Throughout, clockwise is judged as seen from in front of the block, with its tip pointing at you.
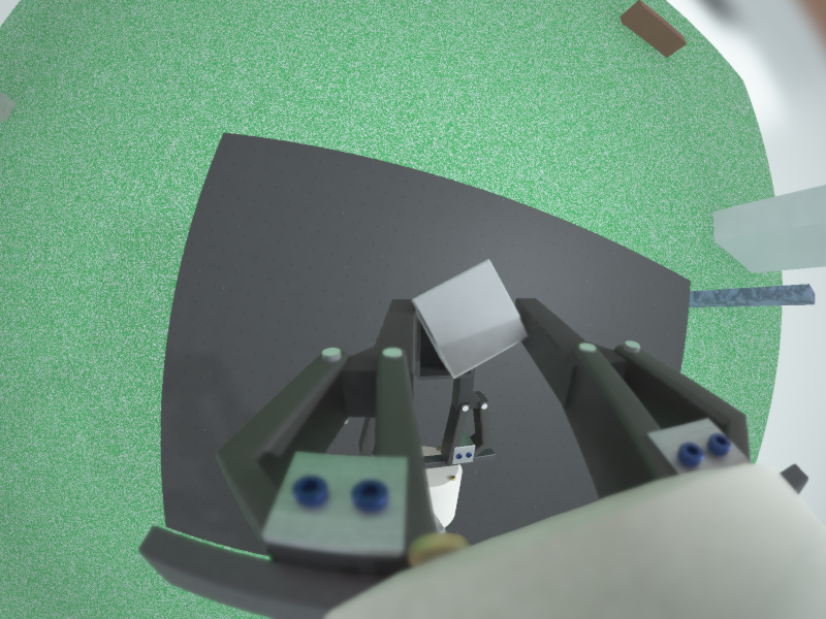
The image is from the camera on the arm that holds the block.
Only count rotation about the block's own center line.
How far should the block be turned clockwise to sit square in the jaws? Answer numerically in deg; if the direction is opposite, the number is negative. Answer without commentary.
-28
